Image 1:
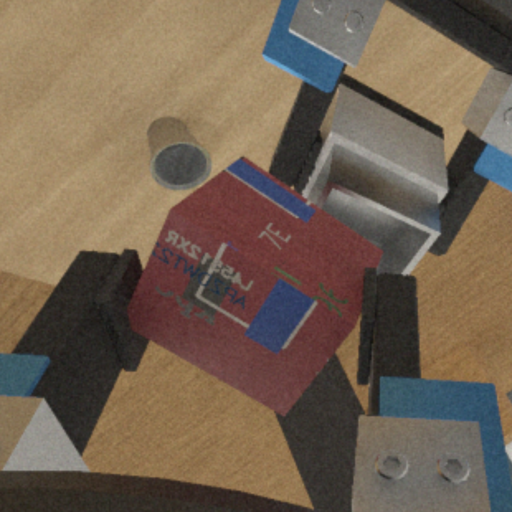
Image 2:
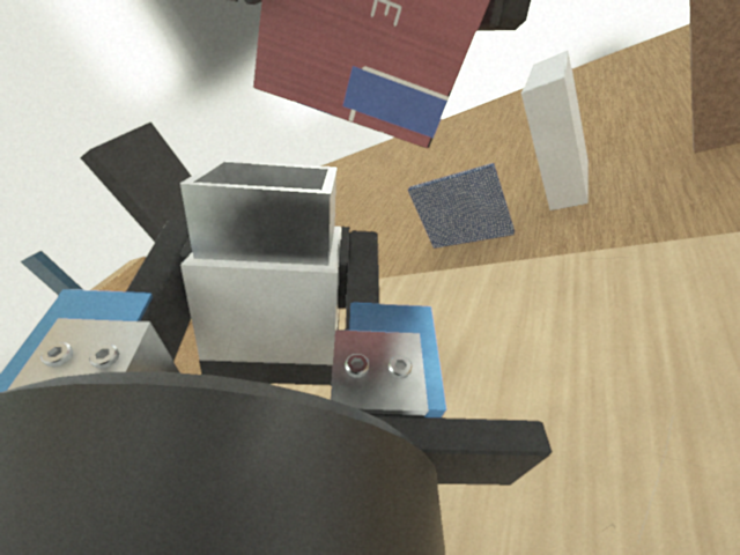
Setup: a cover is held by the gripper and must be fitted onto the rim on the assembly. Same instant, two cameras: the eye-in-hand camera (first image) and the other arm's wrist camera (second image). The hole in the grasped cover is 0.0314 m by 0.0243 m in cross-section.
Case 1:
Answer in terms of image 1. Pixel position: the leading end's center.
(286, 251)
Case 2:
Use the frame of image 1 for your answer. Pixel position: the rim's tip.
(364, 241)
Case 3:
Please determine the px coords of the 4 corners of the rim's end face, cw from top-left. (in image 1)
(327, 180), (440, 233), (395, 292), (291, 250)
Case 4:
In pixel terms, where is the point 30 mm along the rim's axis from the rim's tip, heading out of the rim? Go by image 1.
(357, 328)
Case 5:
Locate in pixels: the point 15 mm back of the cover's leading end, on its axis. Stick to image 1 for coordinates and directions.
(263, 284)
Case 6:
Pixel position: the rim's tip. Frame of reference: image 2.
(268, 174)
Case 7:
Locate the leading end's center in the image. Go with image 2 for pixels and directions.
(351, 104)
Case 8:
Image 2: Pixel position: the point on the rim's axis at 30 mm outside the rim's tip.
(259, 21)
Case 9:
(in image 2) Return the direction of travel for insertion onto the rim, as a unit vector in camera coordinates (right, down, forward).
[-0.07, 0.87, 0.48]
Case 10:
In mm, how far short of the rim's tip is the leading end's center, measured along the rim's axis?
16.4 mm
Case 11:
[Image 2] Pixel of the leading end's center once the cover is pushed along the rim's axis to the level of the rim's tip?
(347, 181)
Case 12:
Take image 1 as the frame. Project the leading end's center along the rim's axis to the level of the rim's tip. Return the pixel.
(297, 207)
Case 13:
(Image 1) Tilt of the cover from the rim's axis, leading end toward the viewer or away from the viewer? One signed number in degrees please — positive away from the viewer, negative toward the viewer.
12
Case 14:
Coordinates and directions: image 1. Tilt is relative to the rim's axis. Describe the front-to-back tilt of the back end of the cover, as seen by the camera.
Leaning toward the camera
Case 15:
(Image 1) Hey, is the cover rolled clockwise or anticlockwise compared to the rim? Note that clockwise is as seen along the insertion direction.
clockwise
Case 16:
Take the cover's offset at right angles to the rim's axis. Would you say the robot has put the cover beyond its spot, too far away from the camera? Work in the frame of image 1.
No
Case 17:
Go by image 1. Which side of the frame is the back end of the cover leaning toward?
Left
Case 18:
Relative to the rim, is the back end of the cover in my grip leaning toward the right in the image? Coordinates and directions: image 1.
No
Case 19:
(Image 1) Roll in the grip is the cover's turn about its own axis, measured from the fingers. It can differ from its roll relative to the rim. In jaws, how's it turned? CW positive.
+28°
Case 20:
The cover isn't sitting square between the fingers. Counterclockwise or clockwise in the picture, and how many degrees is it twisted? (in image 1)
Clockwise, 28°
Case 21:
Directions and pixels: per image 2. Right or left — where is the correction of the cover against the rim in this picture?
Left
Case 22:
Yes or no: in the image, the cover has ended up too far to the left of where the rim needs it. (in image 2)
No
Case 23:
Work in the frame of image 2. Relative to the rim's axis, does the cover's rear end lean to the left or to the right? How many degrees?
12° right
